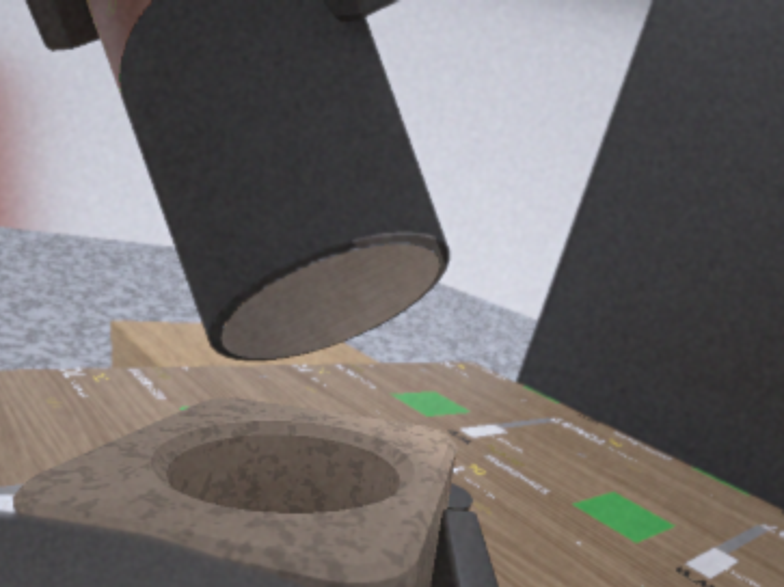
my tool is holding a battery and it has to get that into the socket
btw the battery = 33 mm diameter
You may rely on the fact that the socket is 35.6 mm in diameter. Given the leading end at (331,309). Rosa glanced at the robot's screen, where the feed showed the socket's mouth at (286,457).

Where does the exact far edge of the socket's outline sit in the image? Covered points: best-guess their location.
(291,424)

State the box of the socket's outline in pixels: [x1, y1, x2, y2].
[166, 424, 401, 506]

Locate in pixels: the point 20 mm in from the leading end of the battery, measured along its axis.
(280,166)

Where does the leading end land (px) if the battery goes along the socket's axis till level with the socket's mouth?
(322,470)

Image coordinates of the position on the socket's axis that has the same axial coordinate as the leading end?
(291,303)

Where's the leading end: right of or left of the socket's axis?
Right

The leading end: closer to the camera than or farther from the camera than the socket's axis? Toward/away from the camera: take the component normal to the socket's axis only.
Closer

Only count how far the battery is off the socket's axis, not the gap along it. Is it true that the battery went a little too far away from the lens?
No

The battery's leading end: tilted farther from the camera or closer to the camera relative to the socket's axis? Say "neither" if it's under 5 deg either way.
Closer

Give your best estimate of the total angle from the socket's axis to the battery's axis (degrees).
35

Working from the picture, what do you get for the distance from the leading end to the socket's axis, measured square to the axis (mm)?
7
